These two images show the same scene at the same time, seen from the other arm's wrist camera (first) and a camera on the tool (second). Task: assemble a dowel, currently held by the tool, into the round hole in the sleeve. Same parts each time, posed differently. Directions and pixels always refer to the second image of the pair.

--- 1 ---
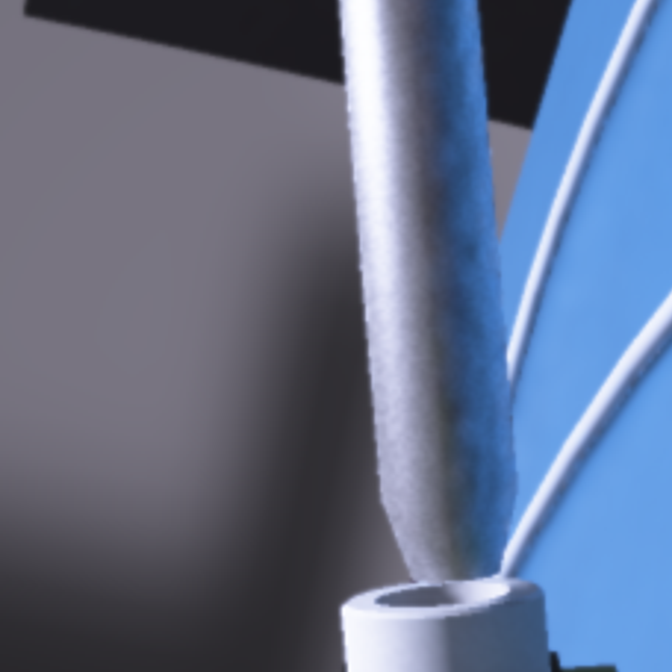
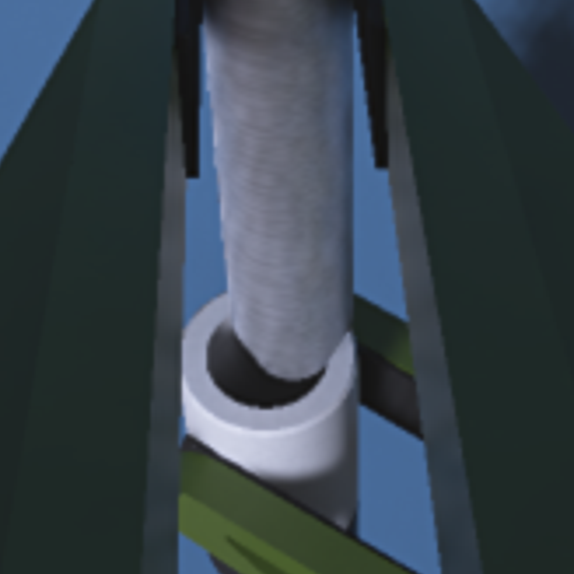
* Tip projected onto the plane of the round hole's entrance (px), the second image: (294, 355)

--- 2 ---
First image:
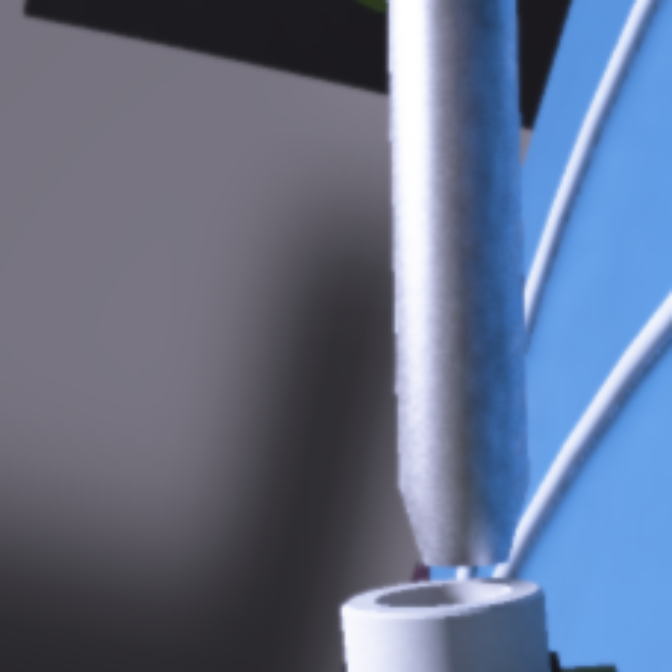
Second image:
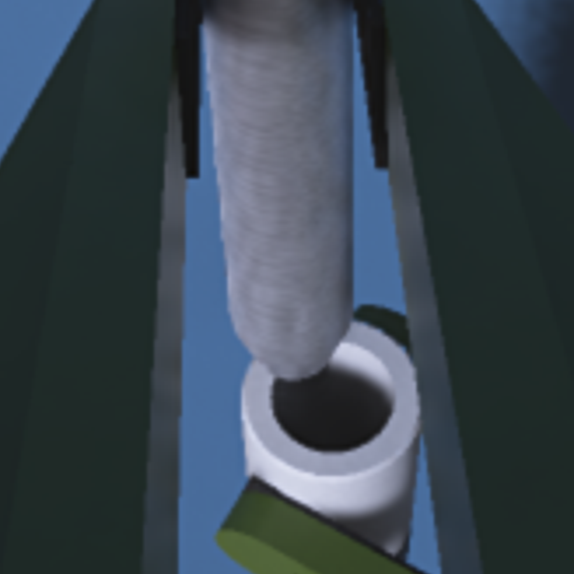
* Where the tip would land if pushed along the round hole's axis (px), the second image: (294, 353)

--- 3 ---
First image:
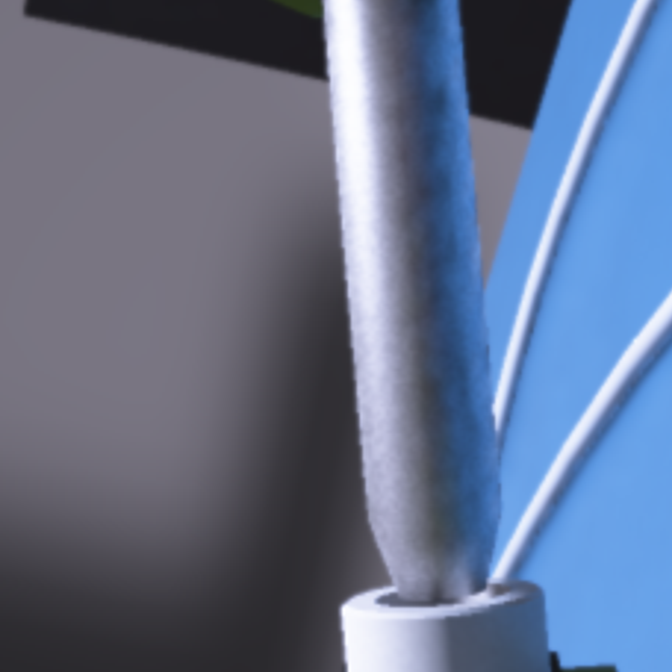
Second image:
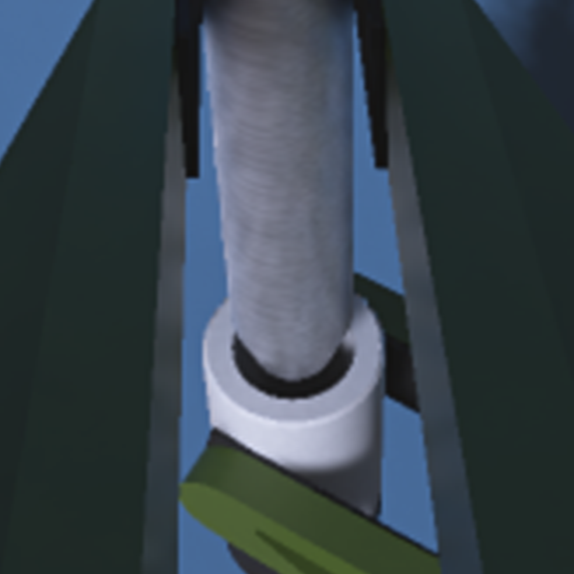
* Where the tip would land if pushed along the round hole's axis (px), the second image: (293, 346)

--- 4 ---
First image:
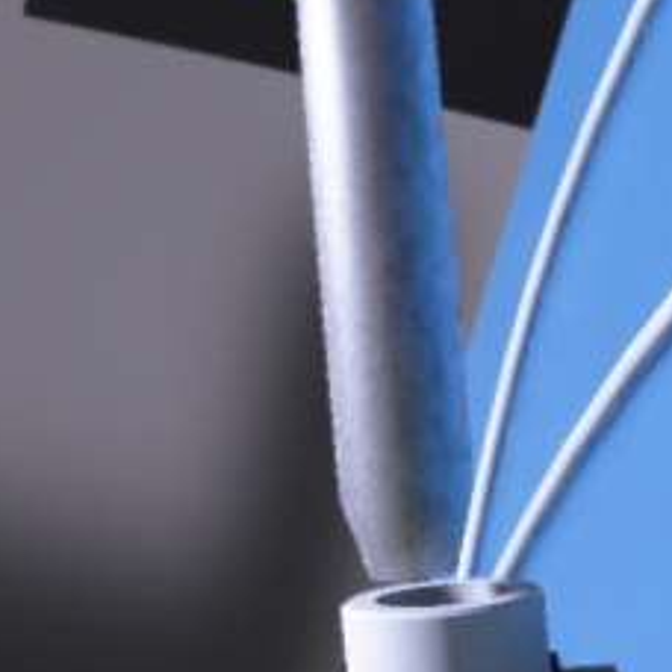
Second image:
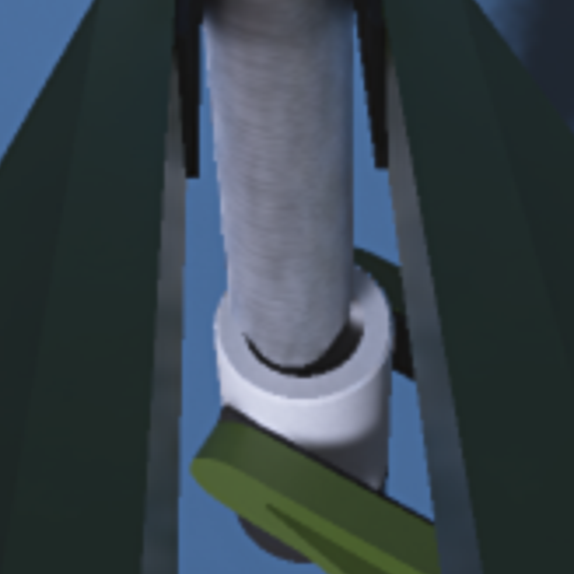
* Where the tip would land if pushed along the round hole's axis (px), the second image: (293, 342)
